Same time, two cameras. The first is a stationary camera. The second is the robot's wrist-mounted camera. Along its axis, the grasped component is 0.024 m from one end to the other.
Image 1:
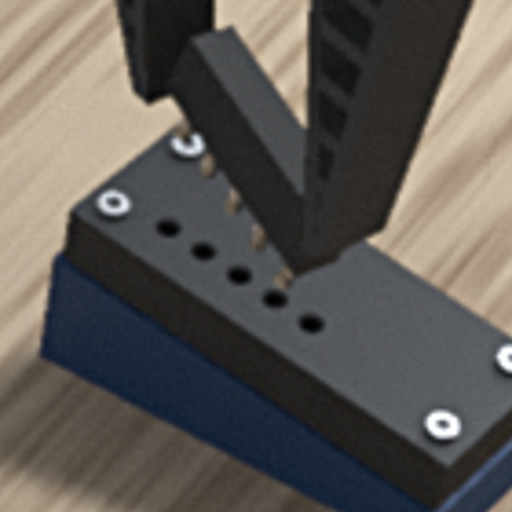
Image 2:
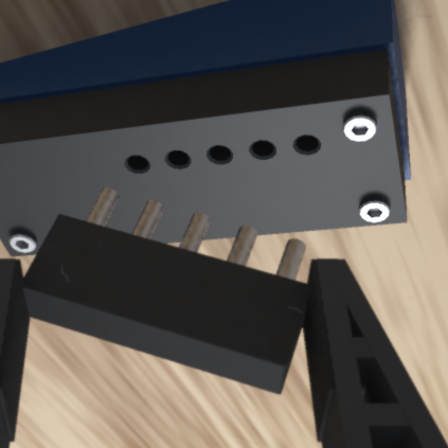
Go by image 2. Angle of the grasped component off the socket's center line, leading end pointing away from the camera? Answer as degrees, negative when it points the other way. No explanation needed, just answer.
-3.9
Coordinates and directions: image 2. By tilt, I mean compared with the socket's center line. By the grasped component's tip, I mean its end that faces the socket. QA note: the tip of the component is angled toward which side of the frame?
Right
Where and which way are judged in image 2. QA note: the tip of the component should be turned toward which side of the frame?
Left
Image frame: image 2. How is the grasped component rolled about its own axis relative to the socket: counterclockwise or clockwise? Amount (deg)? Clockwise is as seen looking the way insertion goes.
Clockwise, 16.2°
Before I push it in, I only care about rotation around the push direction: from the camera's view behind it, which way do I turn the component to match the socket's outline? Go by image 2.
Counterclockwise
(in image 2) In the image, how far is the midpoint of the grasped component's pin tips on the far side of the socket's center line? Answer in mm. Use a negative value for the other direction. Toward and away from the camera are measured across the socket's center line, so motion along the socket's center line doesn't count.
-5.8
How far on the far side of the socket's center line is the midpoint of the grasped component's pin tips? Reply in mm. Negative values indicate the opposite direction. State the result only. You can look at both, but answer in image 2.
-5.8
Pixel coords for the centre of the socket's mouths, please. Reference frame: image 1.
x=239, y=274
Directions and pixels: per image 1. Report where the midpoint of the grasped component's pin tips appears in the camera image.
x=232, y=207
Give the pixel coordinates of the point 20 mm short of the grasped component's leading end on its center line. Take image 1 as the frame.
x=269, y=139
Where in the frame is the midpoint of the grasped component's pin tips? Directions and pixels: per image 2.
x=201, y=218
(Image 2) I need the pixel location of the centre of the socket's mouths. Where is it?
x=219, y=155
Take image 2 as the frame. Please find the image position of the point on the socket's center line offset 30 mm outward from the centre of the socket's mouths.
x=202, y=284
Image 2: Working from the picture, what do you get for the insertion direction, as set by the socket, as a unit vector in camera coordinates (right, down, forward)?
[0.13, -0.75, 0.65]
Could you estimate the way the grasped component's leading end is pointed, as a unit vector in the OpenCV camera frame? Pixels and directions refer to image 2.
[0.34, -0.75, 0.57]
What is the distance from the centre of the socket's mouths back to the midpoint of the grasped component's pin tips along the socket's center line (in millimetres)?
21.1 mm
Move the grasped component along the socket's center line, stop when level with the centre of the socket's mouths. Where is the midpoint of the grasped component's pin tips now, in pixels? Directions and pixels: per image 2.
x=214, y=130
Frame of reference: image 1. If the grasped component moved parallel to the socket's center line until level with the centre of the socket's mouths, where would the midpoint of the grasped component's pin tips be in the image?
x=215, y=291
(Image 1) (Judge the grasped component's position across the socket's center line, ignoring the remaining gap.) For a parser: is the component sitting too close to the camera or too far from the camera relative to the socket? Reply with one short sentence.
It is too close to the camera.
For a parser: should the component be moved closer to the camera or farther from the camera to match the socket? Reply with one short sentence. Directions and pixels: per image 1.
It should be moved farther from the camera.
